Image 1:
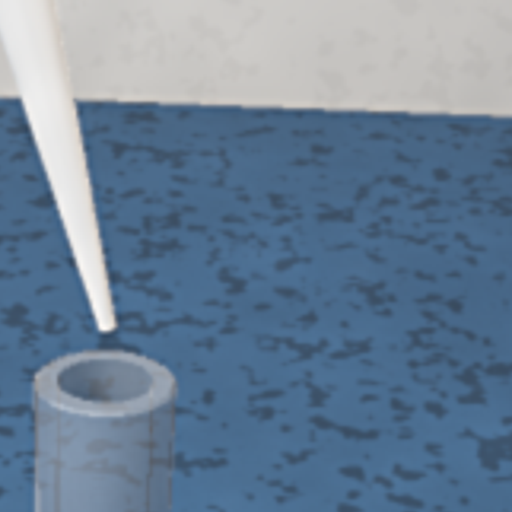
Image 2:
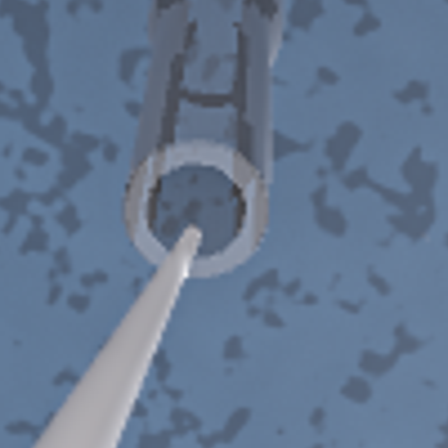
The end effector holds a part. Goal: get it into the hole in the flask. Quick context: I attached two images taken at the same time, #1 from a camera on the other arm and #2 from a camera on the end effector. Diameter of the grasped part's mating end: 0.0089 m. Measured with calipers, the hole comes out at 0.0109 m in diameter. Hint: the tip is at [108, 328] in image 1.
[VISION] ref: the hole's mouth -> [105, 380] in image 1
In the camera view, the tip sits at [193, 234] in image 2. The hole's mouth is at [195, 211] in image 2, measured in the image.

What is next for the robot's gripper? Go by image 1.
Tilt the part's rear end 15° right and 10° towards the camera, pivoting on its tip. Then guide it straight in.
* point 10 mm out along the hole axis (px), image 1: [106, 298]
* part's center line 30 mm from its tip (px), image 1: [37, 58]
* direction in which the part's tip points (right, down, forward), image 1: [0.25, 0.91, 0.33]
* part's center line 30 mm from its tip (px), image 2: [98, 408]
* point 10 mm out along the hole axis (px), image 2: [191, 249]
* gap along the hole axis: 6 mm
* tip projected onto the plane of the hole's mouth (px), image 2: [195, 210]
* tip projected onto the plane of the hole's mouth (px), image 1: [106, 380]

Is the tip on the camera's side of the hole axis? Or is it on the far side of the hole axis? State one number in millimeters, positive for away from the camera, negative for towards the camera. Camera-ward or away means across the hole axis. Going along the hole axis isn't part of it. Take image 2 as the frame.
0

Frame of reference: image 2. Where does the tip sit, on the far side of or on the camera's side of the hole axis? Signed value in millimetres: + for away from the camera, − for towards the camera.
0
